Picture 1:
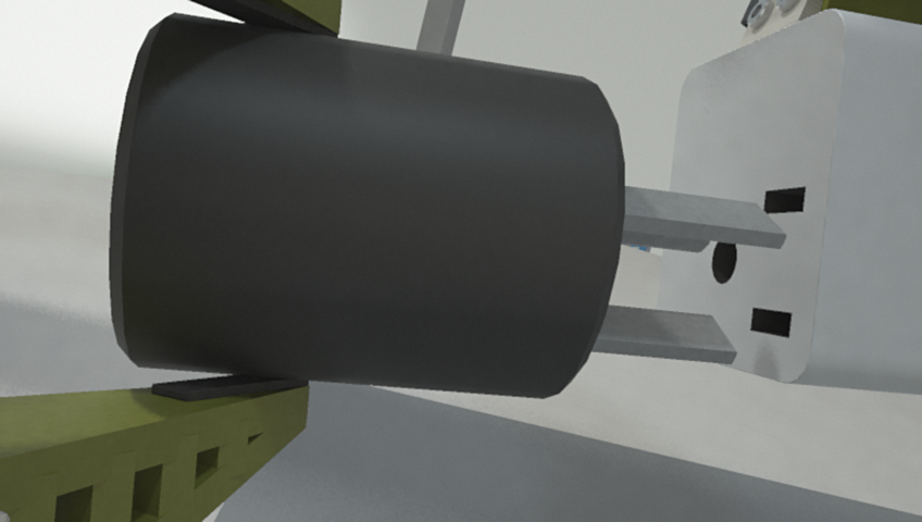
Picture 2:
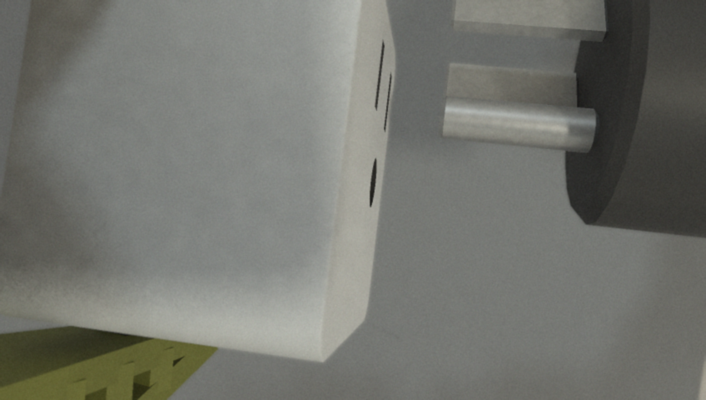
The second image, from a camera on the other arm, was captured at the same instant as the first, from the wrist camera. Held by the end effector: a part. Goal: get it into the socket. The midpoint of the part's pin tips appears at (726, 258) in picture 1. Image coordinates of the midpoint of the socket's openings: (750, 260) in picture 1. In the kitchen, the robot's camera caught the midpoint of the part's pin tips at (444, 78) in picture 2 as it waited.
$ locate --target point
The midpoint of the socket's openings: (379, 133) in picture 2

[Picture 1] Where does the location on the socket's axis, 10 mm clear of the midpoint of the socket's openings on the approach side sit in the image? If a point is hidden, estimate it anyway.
(666, 250)

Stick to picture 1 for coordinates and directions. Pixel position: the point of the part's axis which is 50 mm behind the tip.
(210, 197)

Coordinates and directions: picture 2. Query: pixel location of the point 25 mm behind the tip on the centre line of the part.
(668, 97)

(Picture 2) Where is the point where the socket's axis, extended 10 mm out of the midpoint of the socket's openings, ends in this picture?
(465, 141)

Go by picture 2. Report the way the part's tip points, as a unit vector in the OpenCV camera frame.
[-0.99, -0.11, 0.13]

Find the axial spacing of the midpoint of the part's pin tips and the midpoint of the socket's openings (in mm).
7 mm

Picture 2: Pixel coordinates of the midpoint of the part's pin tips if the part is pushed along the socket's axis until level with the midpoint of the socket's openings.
(386, 73)

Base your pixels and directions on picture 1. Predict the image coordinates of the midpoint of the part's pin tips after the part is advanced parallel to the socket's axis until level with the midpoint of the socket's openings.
(788, 265)

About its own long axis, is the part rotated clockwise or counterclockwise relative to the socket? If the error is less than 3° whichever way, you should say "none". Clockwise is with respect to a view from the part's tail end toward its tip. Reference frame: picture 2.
Clockwise

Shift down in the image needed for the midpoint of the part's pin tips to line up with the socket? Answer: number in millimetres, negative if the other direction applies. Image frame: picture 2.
+7

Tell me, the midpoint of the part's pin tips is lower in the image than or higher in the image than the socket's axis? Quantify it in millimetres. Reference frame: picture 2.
Higher, 7 mm

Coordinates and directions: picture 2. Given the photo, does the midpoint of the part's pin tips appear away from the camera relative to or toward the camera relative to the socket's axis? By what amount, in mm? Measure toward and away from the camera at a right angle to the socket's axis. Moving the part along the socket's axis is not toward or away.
Away, 2 mm

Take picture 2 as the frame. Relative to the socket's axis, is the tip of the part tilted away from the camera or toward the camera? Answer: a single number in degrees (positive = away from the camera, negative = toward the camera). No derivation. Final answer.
0

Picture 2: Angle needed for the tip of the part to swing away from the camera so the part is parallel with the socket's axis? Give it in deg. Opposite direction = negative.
0

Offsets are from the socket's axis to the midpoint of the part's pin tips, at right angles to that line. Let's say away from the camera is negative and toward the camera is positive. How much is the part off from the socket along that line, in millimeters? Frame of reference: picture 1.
+7 mm

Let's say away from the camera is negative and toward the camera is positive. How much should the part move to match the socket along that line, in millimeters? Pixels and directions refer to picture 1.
-7 mm

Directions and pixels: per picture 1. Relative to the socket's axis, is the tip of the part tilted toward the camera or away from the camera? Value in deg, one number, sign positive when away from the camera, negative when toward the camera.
0
